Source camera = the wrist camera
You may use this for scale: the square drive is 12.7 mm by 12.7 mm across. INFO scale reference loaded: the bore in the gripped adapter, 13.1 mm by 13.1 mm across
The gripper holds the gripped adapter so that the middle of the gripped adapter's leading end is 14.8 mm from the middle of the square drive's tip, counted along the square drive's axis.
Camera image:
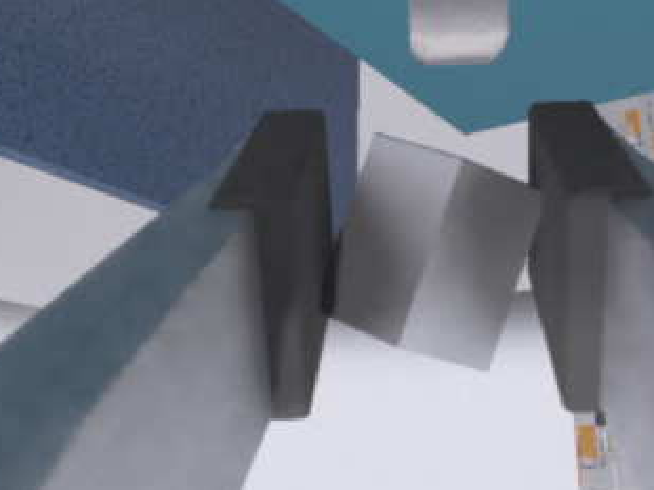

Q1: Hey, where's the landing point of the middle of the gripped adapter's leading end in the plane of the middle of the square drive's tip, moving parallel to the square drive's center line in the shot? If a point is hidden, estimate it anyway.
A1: (455, 50)
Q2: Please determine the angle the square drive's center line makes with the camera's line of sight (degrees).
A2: 78.4
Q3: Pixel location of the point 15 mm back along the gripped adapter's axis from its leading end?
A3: (420, 278)
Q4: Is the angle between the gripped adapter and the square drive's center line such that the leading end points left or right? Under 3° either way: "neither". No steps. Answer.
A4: Right
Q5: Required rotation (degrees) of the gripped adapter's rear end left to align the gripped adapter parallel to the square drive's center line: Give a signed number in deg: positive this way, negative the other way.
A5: -21.0
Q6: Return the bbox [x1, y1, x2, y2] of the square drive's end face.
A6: [419, 48, 500, 67]
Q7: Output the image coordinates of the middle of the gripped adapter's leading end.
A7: (459, 165)
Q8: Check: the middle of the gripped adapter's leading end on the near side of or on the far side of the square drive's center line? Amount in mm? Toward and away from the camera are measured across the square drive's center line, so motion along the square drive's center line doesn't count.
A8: 4.9 mm to the near side
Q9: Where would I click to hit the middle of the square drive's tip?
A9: (458, 58)
